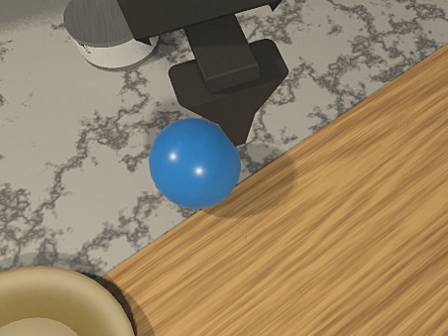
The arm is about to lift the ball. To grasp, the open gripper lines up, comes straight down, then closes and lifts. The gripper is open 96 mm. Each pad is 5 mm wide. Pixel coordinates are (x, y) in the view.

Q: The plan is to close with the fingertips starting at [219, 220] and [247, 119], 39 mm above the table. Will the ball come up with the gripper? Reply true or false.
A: false
